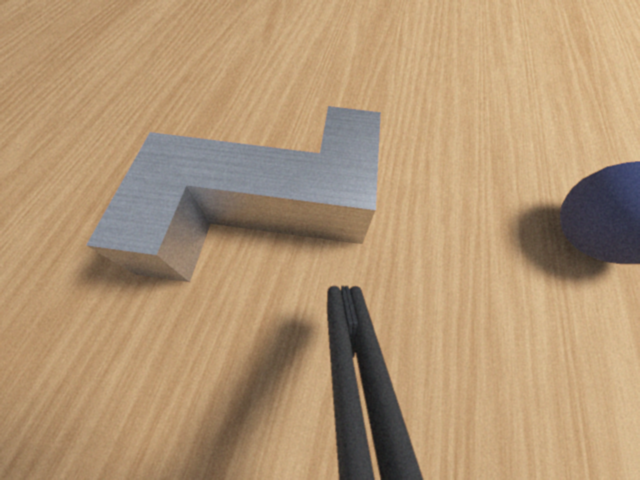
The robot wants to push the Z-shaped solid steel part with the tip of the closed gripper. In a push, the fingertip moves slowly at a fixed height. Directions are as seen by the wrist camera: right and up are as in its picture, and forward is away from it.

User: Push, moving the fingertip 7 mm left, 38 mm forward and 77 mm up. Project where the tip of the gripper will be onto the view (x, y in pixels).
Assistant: (323, 140)

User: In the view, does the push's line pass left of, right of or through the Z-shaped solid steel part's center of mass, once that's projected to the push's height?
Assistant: Right of it

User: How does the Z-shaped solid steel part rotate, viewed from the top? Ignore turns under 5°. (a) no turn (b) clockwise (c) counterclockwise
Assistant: c

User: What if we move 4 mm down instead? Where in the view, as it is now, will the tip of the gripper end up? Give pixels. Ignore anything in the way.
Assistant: (343, 311)

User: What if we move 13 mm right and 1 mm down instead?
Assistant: (376, 302)

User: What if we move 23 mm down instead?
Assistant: (343, 359)
